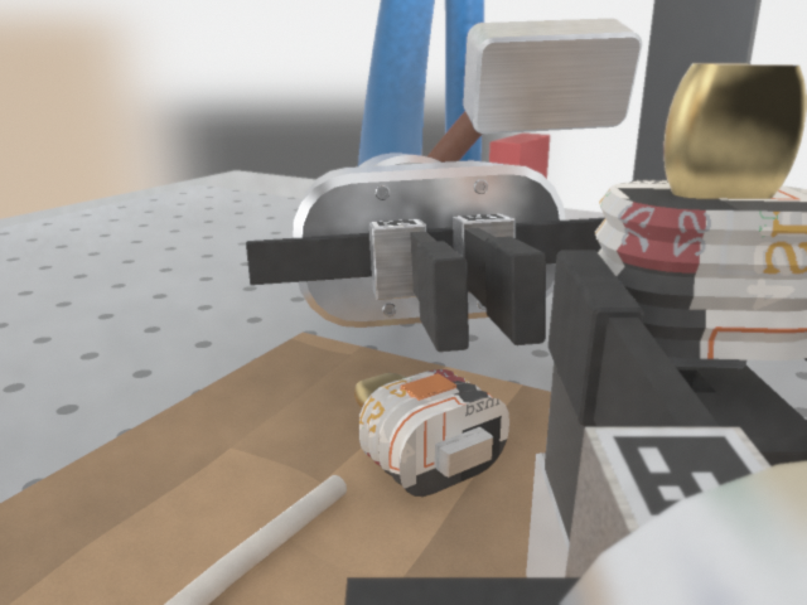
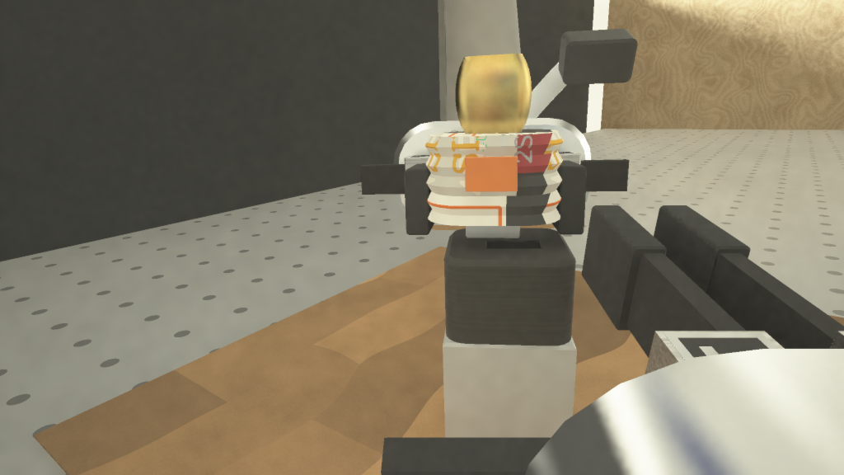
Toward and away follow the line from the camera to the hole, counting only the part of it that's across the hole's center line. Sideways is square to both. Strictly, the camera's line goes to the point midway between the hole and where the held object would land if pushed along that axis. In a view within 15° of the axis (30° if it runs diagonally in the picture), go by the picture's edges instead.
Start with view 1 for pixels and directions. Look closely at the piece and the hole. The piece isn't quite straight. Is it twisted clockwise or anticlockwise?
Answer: clockwise
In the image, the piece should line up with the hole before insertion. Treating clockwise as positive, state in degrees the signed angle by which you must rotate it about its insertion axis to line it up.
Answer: -3°
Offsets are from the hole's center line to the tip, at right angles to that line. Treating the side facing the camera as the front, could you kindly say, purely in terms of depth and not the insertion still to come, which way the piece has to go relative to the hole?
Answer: Toward the front
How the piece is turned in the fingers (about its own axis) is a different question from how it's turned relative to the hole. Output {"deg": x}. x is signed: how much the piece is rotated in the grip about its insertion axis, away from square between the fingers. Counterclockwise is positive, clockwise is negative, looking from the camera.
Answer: {"deg": -3}
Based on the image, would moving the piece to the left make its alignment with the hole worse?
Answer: No
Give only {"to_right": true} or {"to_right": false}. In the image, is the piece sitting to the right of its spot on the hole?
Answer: {"to_right": true}
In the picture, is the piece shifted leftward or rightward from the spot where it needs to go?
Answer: It's shifted rightward.
